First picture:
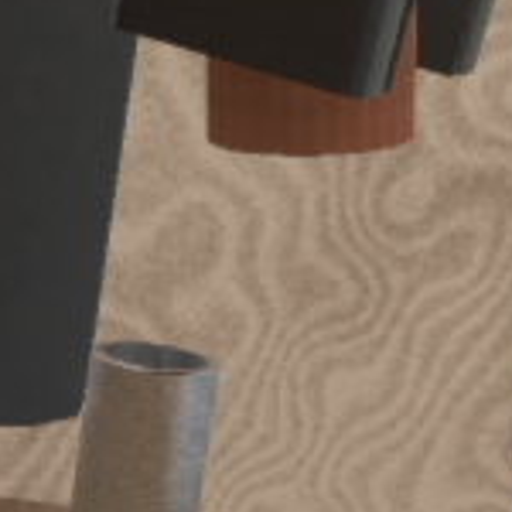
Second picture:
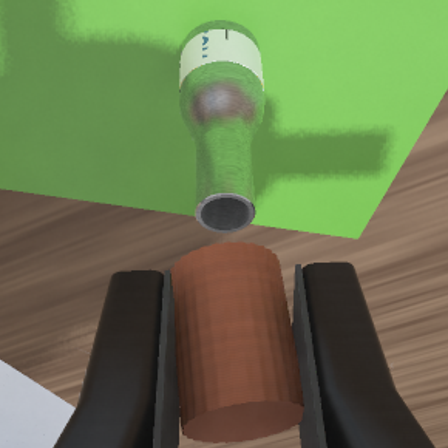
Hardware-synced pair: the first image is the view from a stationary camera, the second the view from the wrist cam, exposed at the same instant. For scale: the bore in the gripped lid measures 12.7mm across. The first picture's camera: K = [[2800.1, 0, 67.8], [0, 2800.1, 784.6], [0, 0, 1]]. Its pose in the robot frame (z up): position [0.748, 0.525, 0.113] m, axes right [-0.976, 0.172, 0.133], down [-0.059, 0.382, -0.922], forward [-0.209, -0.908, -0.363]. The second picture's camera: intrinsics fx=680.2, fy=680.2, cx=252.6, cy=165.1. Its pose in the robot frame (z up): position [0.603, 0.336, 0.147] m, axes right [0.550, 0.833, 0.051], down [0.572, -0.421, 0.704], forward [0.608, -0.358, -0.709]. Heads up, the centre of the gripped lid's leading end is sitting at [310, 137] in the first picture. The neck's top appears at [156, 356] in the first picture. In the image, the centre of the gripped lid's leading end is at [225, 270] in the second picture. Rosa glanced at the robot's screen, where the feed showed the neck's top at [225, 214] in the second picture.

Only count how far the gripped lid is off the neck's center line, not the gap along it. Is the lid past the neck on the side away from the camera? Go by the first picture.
No
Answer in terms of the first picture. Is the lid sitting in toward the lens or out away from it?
in
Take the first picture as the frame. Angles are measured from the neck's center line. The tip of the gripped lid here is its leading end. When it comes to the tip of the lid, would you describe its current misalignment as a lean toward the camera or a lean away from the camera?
Away
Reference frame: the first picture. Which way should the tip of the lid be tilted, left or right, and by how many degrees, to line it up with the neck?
Left, 9.2 degrees
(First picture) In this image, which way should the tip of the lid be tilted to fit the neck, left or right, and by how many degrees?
Left, 9.2 degrees
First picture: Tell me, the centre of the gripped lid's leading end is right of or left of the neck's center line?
Right
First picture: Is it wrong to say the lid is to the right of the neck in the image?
No
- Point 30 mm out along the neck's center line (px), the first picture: [206, 22]
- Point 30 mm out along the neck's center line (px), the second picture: [229, 349]
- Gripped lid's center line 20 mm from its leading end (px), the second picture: [240, 390]
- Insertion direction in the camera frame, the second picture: [-0.05, -0.70, 0.71]
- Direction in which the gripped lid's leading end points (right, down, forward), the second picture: [-0.14, -0.79, 0.60]
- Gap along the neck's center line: 22 mm
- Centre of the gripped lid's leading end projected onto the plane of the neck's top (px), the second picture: [222, 175]
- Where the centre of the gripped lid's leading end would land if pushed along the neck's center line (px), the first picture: [270, 381]
